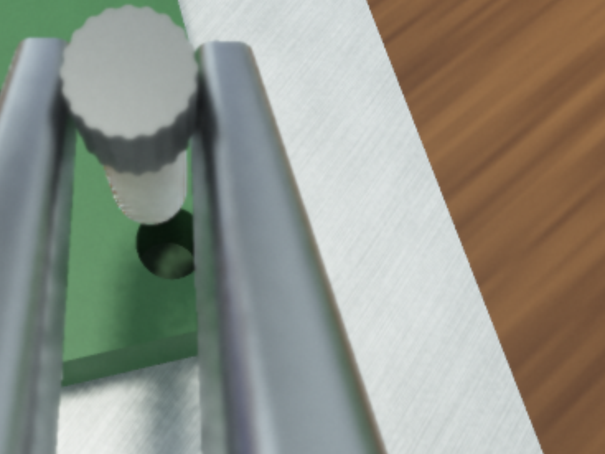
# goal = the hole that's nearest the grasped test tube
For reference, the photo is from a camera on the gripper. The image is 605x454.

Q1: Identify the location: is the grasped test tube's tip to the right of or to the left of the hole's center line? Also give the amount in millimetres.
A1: Left, 3.4 mm
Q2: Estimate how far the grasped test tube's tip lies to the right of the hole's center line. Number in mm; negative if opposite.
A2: -3.4
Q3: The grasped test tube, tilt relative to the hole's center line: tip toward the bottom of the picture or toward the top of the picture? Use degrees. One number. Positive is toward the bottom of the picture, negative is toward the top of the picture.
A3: -5
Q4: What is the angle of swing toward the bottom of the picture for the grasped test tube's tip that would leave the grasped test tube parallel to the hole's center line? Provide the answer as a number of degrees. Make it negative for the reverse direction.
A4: 5
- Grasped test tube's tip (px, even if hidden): [149, 186]
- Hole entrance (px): [171, 242]
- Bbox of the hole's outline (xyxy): [135, 206, 206, 279]
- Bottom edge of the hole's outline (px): [171, 279]
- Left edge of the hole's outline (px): [135, 242]
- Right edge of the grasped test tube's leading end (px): [183, 186]
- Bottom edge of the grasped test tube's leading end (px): [150, 221]
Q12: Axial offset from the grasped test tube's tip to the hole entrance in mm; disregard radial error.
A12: Can't tell exactly from nearly end-on: probably 23 to 40 mm. A look from the side would settle it.
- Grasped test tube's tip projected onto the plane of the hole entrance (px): [148, 240]
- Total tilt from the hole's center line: 6 deg
